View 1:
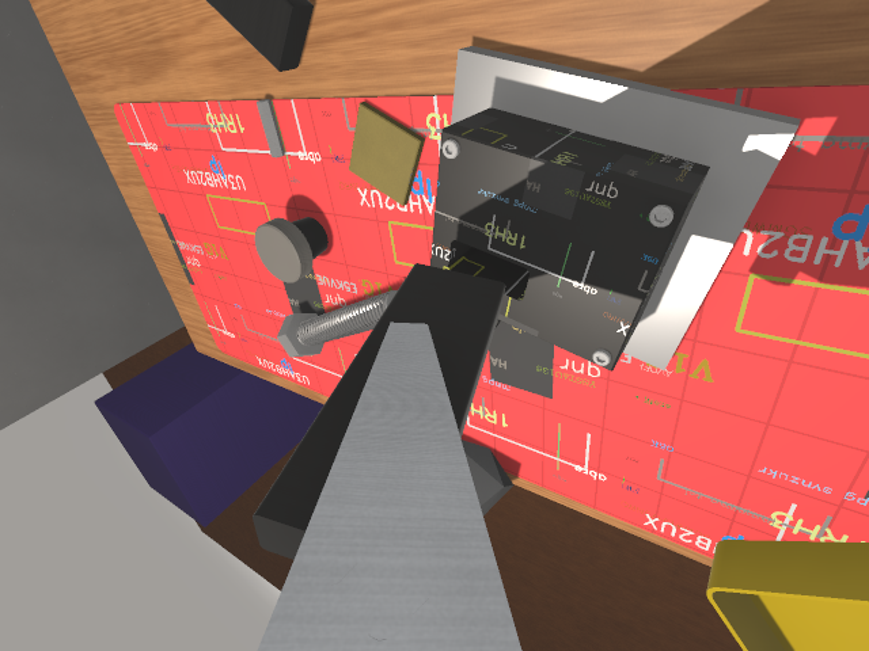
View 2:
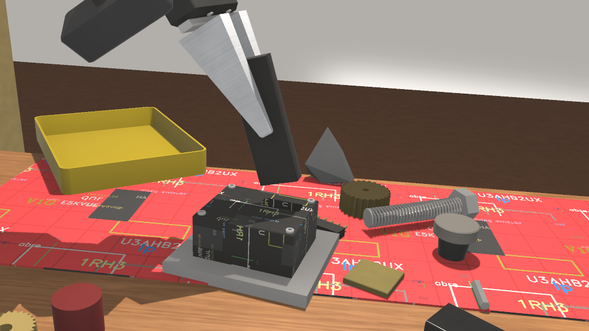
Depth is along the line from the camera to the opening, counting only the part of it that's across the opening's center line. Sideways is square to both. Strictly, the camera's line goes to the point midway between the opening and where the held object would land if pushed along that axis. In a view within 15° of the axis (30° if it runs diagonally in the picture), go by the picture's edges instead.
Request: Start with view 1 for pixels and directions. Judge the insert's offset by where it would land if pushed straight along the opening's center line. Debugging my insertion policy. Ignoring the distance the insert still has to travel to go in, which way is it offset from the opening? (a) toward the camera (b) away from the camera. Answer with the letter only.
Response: a
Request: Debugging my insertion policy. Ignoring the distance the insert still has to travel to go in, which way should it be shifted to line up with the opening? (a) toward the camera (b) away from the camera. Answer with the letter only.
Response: b
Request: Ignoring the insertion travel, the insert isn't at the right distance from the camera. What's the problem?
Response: It's too close to the camera.
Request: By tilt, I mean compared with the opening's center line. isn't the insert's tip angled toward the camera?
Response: no
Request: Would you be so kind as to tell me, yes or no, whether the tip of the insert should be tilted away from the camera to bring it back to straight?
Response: No
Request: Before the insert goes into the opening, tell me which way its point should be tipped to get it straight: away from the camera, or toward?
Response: Toward
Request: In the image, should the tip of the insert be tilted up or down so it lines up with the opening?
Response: down
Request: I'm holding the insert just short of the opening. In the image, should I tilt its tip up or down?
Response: Down
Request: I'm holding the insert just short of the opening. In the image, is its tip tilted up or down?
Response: Up
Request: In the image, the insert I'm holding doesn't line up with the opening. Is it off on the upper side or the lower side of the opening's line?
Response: upper
